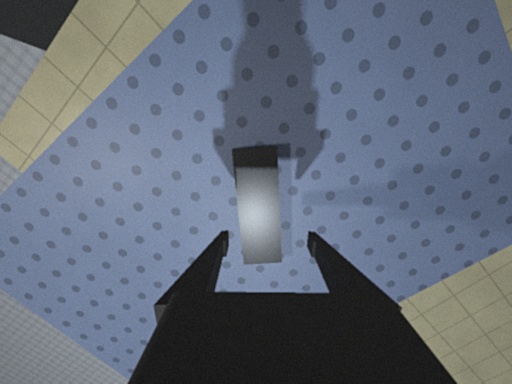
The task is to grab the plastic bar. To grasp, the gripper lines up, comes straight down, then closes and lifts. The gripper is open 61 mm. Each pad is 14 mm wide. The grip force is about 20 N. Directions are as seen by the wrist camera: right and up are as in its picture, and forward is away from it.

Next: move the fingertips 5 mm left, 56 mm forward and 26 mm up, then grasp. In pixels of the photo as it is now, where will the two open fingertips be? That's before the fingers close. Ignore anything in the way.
(231, 200) and (288, 201)

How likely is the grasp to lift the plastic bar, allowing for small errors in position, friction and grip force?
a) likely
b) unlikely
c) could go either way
c

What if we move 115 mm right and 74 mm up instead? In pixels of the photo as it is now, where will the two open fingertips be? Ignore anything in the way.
(376, 143) and (454, 143)

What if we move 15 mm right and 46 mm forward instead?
(249, 227) and (310, 228)

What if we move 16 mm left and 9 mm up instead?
(208, 226) and (286, 227)

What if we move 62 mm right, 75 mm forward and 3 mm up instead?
(291, 220) and (344, 221)

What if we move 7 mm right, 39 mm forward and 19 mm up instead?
(241, 208) and (304, 209)

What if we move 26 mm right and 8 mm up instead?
(261, 227) and (340, 228)

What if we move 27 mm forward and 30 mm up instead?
(233, 197) and (299, 198)

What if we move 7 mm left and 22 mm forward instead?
(224, 232) and (293, 232)
